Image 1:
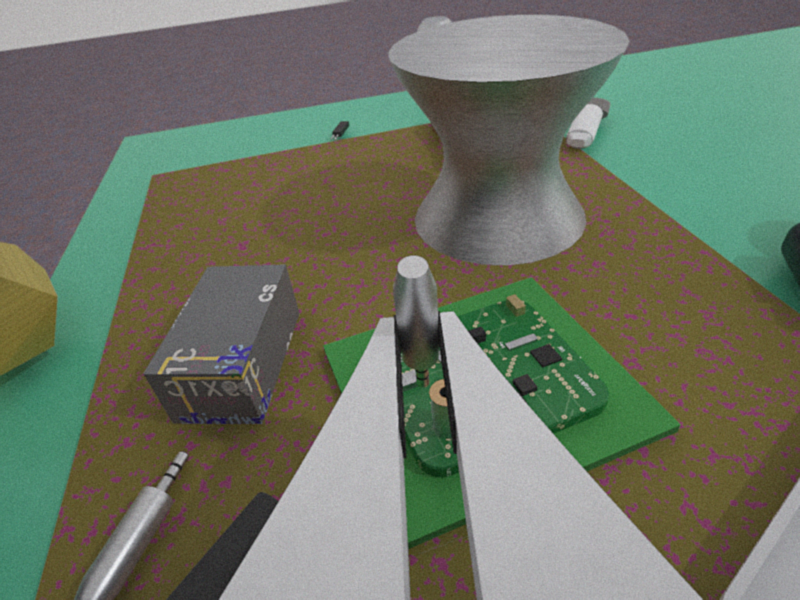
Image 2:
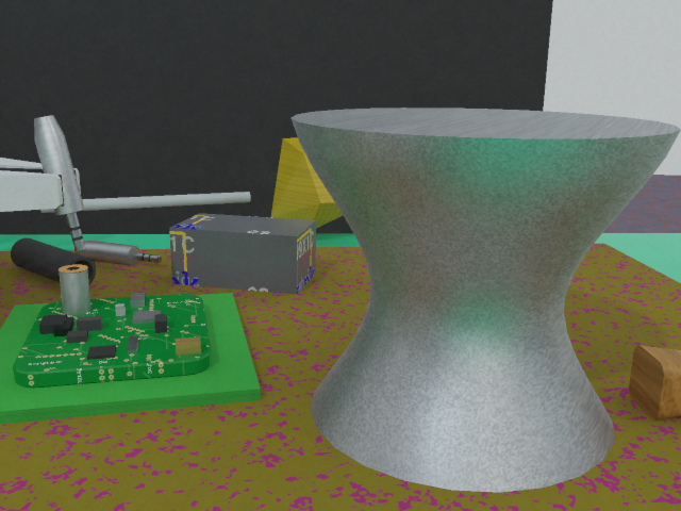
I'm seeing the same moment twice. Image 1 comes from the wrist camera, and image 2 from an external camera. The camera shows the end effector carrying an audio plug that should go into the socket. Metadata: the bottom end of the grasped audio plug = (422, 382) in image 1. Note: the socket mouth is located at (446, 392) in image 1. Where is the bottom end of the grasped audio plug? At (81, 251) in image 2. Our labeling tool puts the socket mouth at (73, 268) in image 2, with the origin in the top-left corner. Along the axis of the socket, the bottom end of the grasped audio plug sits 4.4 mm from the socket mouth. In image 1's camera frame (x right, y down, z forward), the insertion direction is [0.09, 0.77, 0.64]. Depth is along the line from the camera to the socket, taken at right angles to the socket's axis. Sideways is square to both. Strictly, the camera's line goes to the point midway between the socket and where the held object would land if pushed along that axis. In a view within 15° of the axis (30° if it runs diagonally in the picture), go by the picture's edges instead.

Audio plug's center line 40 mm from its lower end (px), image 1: (414, 285)
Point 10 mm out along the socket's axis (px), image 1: (445, 367)
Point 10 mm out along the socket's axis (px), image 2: (70, 239)
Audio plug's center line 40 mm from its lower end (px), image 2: (48, 134)
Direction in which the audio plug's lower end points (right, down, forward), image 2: [0.17, 0.95, 0.25]
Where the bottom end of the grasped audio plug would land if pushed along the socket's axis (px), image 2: (82, 263)
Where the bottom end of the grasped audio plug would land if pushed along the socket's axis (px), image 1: (423, 393)
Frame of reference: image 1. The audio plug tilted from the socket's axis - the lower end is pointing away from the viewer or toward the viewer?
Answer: Away
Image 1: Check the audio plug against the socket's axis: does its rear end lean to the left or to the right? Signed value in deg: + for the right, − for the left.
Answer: 1
